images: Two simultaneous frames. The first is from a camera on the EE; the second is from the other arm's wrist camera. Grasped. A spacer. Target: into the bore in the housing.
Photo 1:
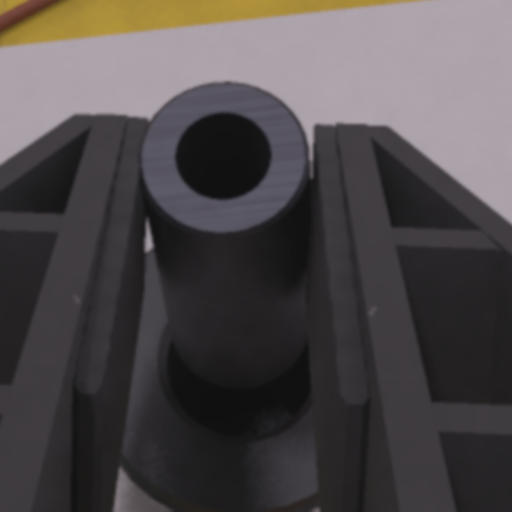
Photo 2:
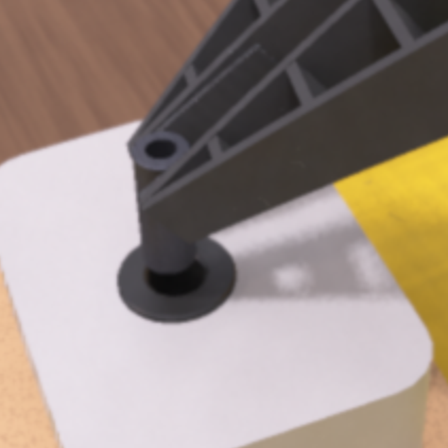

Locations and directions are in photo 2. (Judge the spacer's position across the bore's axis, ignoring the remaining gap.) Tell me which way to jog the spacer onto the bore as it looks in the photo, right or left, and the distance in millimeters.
Right, 1 millimeter
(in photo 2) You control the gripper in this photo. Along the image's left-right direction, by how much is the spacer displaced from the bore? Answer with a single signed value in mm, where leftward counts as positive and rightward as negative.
+1 mm
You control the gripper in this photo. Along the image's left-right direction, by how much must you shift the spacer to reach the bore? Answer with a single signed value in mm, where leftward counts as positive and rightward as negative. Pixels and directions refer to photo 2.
-1 mm
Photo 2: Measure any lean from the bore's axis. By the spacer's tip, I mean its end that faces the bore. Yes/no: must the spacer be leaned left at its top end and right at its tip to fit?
yes
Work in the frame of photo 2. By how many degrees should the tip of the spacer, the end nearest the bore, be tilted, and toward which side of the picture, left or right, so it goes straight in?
2° to the right
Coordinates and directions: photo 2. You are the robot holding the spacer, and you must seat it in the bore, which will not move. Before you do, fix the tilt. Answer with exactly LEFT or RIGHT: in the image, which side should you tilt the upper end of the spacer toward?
LEFT
